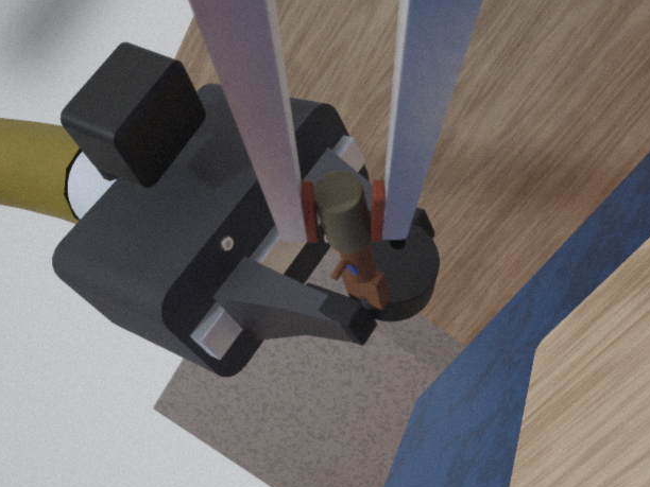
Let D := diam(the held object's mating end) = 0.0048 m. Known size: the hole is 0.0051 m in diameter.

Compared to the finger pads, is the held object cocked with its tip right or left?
Right
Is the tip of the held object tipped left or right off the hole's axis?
Right
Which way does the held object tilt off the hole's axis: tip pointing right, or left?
Right
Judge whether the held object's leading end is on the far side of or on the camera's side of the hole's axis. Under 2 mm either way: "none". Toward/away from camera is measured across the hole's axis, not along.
Camera's side
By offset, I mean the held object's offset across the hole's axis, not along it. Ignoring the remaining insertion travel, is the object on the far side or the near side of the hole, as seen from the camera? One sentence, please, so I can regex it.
It is on the near side.
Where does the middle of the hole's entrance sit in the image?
(398,242)
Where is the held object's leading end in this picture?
(370,301)
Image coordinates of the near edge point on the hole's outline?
(397,249)
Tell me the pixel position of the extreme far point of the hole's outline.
(398,235)
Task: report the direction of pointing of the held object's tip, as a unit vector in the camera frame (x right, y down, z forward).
[0.05, 0.39, 0.92]
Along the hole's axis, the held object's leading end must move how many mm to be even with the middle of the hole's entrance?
10 mm
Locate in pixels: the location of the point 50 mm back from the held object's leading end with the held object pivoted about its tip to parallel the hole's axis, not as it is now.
(374,216)
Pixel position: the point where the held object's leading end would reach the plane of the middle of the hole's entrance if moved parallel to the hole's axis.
(369,313)
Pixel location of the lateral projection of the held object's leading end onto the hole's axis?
(399,228)
